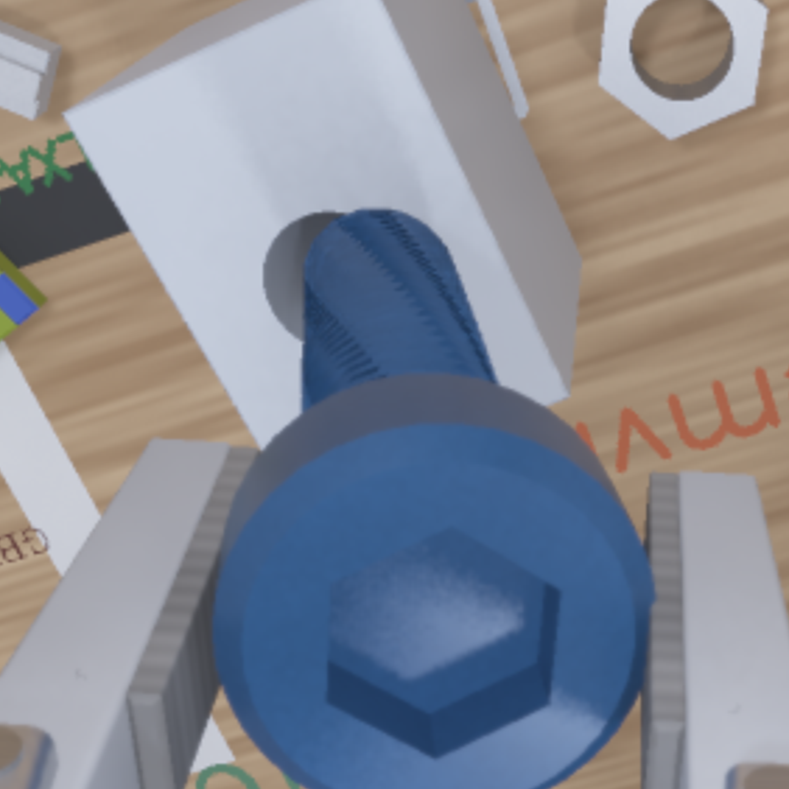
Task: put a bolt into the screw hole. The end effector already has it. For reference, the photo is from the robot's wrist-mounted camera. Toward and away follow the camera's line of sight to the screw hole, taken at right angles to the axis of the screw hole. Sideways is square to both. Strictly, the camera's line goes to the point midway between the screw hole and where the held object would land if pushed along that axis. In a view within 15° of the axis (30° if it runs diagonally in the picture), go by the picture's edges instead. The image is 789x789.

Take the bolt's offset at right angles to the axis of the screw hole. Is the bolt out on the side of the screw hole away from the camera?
No
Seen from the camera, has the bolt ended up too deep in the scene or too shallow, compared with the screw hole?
Too shallow
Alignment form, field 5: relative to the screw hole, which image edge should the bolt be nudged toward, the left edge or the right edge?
Left edge
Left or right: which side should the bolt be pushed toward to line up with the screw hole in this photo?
left
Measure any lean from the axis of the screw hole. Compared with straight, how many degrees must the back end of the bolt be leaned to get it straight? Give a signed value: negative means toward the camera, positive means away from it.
+9°
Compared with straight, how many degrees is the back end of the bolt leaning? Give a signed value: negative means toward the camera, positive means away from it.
-9°
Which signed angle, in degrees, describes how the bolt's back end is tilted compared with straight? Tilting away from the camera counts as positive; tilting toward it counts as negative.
-9°
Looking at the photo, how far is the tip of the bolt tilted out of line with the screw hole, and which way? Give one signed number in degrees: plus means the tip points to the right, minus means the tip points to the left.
-7°
